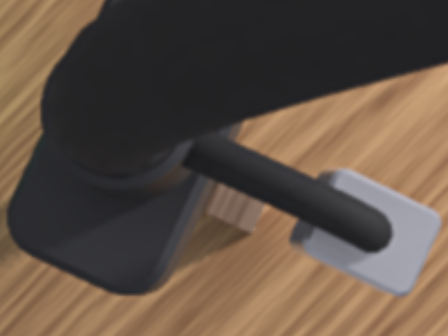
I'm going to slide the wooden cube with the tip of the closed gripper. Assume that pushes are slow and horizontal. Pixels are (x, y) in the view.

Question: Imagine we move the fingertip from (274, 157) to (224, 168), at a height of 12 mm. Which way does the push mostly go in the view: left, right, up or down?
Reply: left

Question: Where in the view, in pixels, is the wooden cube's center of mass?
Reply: (239, 200)

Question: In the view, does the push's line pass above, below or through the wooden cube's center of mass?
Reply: Above it

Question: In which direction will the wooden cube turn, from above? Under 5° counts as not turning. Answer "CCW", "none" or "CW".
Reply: CCW
